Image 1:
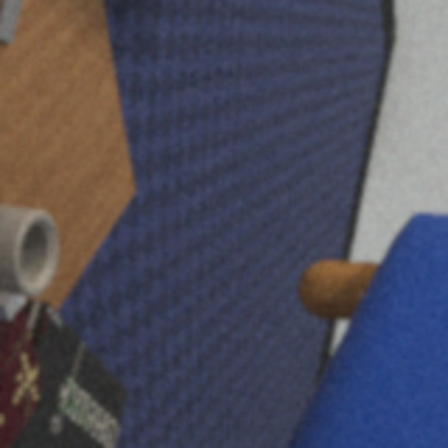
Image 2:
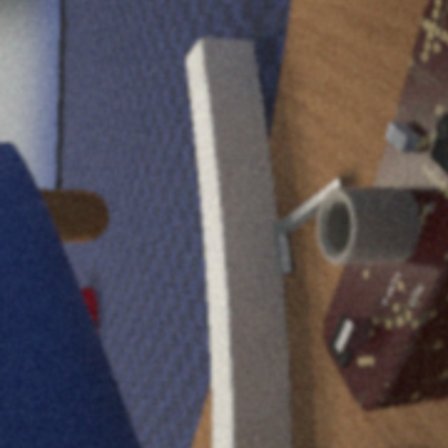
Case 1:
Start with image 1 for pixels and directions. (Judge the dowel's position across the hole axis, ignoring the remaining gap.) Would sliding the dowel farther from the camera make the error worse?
Yes
